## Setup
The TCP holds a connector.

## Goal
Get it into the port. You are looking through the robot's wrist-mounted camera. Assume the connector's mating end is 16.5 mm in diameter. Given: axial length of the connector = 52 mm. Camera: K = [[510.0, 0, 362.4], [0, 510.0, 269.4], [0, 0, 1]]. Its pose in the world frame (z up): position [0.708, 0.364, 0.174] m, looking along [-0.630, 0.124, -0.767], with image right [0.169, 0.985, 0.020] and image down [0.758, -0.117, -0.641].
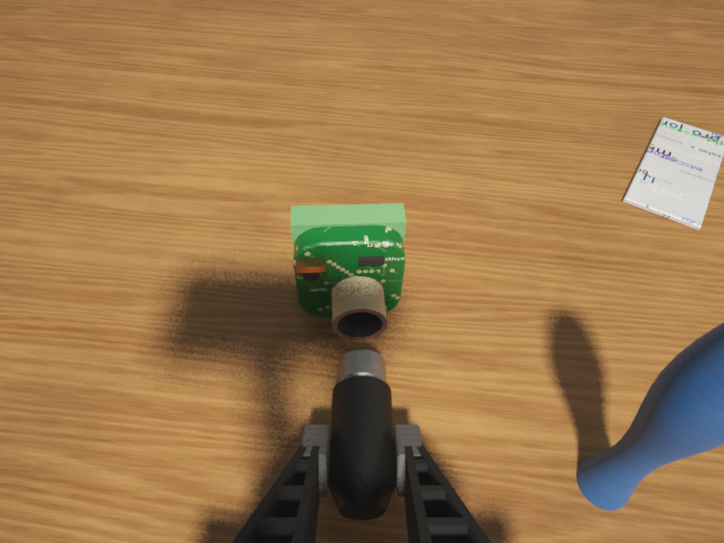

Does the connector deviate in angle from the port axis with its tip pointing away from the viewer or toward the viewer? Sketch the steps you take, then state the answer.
Tip at (361, 357)
50 mm back along its center line: (362, 504)
If it were straight, that would be at (372, 509)
The difference has a component of 4.8 px toward the viewer
At about 0.99 px/mm, that's 4.8 / 0.99 = 4.8 mm
Its back end leans asin(4.8 / 50) = 6° that way, so its tip points away from the viewer
Answer: Away

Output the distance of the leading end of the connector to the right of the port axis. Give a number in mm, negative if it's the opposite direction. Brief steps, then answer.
Tip at (361, 357), port at (359, 325)
Gap along the axis ≈ 13.7 mm
Pushed straight in, it lands at (359, 325)
Its miss has a component of 0.1 px to the left
Scale that way ≈ 2.71 px/mm
Offset = 0.1 / 2.71 = 0.0 mm
Answer: 0.0

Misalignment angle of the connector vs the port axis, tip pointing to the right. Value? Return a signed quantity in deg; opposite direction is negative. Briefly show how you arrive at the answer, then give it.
Tip at (361, 357)
50 mm back along its center line: (362, 504)
If it were straight, that would be at (372, 509)
The difference has a component of 9.5 px to the left
At about 3.51 px/mm, that's 9.5 / 3.51 = 2.7 mm
Its back end leans asin(2.7 / 50) = 3° that way, so its tip points to the right
Answer: 3

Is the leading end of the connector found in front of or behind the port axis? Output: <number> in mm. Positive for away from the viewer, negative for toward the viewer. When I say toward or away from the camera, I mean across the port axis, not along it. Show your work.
Tip at (361, 357), port at (359, 325)
Gap along the axis ≈ 13.7 mm
Pushed straight in, it lands at (359, 325)
Its miss has a component of 0.0 px toward the viewer
Scale that way ≈ 1.51 px/mm
Offset = 0.0 / 1.51 = 0.0 mm
Answer: 0.0

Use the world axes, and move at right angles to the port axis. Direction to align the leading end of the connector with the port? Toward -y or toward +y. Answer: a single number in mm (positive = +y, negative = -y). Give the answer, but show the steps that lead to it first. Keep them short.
Move to the right ≈ 0.1 mm, along [0.11, 0.99, 0.05]
Move away from the viewer ≈ 0.0 mm, along [0.01, 0.05, -1.00]
y: 0.1 × 0.99 + 0.0 × 0.05 = 0.1 mm
Answer: 0.1

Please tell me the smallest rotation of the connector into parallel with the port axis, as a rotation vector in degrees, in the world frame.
[1, 5, 3]

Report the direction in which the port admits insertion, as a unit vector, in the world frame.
[-0.99, 0.11, 0.00]
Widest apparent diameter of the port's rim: 45 px
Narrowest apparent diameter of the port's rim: 25 px
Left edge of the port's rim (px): (337, 326)
